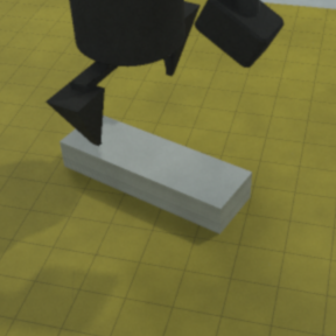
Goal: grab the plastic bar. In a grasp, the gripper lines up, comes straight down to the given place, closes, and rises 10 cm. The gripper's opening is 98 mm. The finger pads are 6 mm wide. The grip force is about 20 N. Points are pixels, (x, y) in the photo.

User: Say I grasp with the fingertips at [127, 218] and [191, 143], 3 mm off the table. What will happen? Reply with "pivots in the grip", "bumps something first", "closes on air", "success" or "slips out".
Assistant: success
